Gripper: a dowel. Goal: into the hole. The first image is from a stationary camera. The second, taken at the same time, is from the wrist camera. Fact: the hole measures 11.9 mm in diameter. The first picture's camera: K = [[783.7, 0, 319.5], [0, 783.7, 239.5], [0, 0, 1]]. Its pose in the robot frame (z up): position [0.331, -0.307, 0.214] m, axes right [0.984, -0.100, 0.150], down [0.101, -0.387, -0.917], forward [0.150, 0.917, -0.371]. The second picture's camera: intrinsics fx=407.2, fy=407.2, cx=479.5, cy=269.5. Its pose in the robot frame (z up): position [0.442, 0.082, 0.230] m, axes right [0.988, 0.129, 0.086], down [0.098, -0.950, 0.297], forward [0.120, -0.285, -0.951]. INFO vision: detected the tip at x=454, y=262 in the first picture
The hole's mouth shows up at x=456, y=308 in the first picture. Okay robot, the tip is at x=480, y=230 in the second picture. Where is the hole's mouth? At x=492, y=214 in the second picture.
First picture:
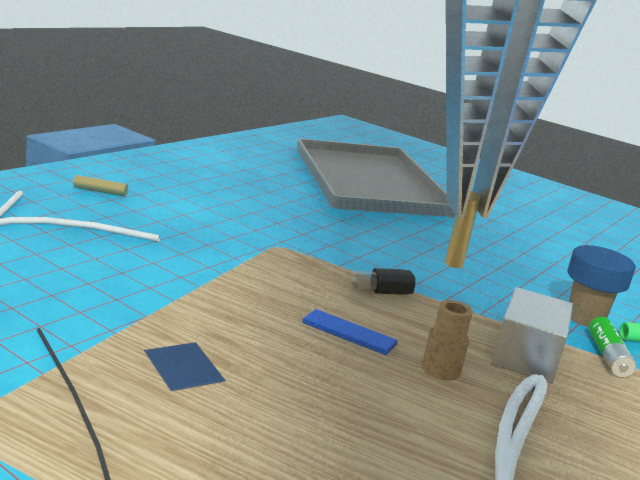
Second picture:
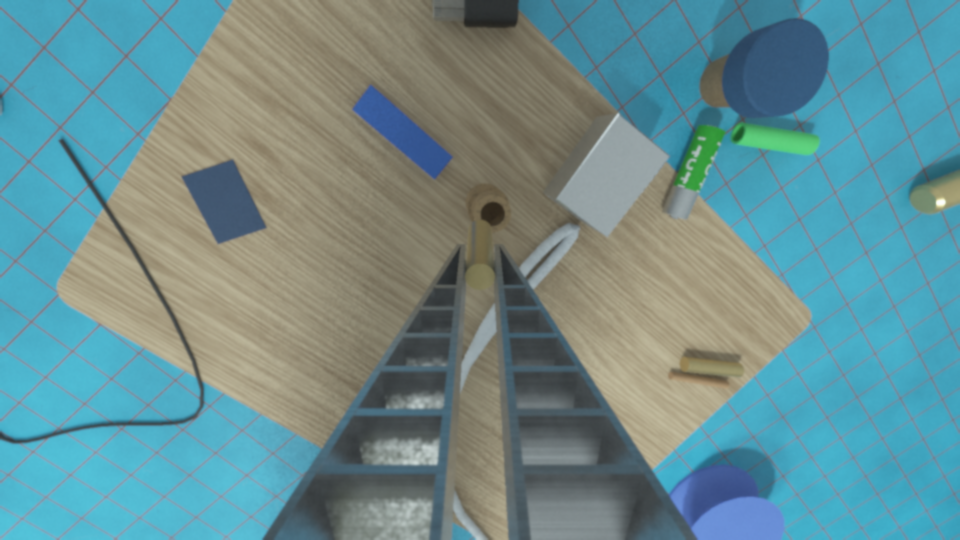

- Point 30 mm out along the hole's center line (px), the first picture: x=468, y=256
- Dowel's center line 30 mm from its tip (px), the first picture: x=466, y=212
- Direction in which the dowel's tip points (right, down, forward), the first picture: [-0.11, 0.83, 0.55]
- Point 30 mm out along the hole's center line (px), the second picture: x=501, y=226
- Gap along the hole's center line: 2.72 cm
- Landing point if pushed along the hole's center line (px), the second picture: x=475, y=219
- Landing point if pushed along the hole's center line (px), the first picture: x=443, y=309
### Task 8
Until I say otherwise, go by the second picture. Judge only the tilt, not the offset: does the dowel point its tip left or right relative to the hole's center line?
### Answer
Right
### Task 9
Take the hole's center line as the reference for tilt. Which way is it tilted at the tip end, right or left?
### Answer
right
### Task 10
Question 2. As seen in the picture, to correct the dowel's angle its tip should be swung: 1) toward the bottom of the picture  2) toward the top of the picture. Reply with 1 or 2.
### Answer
1
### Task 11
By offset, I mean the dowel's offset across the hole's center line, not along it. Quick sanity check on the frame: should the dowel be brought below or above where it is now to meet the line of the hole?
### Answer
Above
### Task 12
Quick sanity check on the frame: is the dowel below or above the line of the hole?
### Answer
Below
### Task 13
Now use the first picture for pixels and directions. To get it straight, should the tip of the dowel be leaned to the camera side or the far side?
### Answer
Lean it 11° to the camera side.
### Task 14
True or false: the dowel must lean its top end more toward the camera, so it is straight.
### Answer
False
